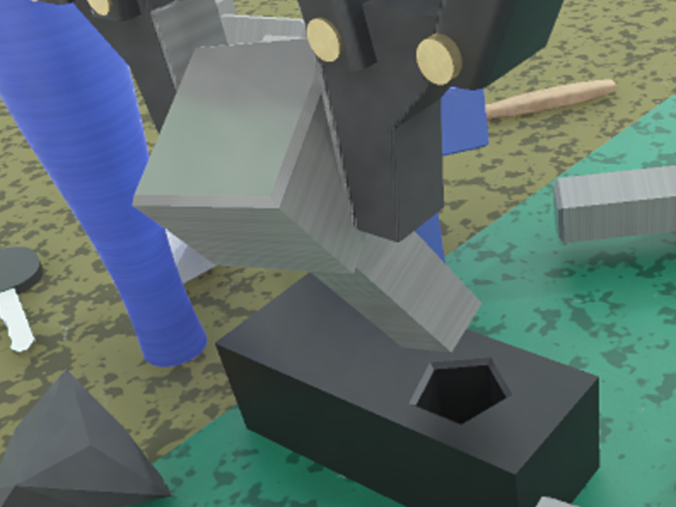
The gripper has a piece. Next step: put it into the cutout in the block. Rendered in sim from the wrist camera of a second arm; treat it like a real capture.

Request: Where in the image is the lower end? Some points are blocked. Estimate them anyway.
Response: (440, 316)
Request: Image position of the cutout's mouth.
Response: (460, 387)
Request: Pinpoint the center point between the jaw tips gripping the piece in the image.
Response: (301, 187)
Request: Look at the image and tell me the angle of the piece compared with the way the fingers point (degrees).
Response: 31°
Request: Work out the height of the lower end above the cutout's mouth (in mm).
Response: 13.6 mm
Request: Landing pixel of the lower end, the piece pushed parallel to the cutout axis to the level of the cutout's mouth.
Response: (449, 373)
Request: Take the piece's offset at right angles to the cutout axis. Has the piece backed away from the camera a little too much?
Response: Yes
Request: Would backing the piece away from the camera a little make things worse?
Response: Yes
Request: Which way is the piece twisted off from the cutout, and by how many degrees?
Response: Counterclockwise, 12°
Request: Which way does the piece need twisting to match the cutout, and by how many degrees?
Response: Clockwise, 12°
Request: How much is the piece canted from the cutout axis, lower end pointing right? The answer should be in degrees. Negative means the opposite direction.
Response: 22
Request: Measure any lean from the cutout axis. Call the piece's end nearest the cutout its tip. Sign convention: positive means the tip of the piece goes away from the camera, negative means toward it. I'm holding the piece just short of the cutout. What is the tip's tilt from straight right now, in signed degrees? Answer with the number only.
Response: 22
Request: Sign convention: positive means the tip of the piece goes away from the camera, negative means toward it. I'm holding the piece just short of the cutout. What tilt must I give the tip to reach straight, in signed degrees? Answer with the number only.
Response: -22
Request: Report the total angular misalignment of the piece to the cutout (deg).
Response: 31°
